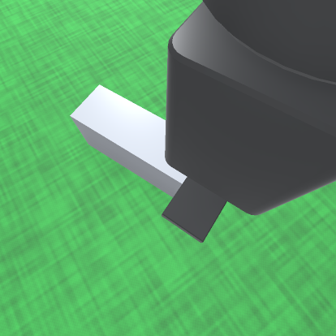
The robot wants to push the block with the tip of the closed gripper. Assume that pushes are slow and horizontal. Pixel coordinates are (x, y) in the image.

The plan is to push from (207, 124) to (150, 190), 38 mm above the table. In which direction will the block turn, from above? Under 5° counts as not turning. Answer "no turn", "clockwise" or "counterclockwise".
clockwise
